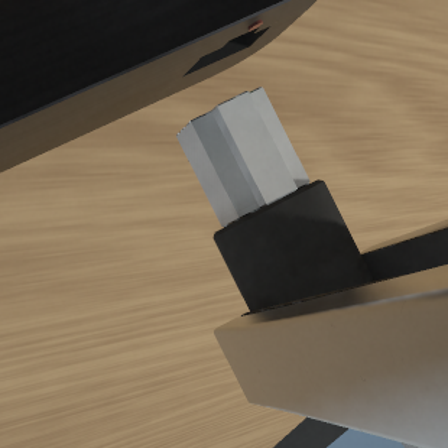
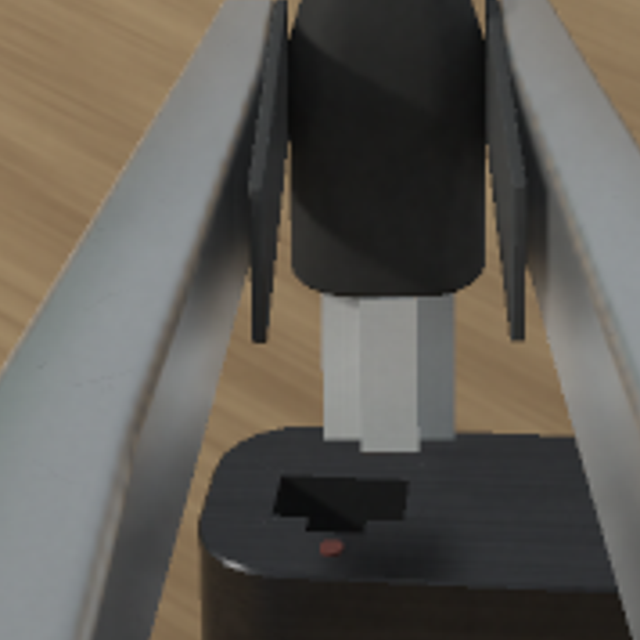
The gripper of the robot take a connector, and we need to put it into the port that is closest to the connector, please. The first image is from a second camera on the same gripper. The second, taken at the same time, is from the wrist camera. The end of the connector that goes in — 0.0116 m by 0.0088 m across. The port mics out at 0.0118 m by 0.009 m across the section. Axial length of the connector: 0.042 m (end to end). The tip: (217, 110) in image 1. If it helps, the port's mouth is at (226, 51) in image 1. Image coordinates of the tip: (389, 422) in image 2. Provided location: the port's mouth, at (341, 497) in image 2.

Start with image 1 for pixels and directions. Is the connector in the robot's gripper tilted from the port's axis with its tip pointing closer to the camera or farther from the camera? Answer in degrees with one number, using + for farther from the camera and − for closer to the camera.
0
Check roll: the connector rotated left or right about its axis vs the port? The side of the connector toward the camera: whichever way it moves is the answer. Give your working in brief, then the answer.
Across its tip, its midline runs from (182, 127) to (252, 93)
Matched to the port, that would run from (183, 126) to (251, 95)
So it's rolled about 5° left
Final answer: Left
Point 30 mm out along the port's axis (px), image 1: (323, 243)
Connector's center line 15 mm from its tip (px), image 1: (266, 206)
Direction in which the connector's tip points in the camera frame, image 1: [-0.45, -0.89, -0.02]
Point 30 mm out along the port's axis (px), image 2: (337, 188)
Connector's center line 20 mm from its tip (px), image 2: (387, 217)
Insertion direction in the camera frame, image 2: [0.01, 0.96, 0.28]
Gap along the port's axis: 6.7 mm
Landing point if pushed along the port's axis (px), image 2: (389, 488)
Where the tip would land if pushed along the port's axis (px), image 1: (196, 68)
